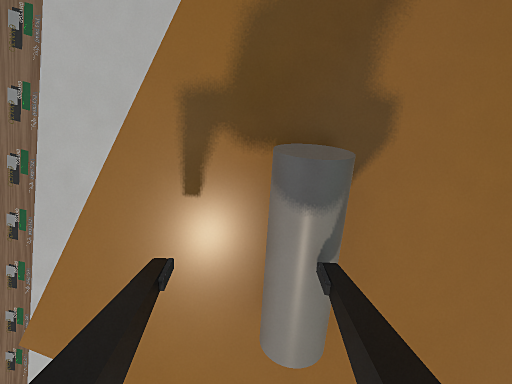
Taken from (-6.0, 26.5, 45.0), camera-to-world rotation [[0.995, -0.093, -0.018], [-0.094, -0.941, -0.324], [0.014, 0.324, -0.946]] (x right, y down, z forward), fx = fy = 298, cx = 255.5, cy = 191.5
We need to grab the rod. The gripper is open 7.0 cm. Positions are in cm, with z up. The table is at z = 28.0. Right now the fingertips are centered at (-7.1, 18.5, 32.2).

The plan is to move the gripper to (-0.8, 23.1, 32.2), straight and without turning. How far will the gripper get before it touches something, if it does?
All the way

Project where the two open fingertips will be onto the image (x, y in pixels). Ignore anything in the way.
(297, 156) and (455, 162)

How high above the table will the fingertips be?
4.2 cm

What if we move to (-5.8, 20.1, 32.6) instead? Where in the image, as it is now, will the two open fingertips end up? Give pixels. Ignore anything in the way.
(193, 233) and (345, 238)

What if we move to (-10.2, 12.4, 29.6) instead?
(153, 325) and (262, 328)
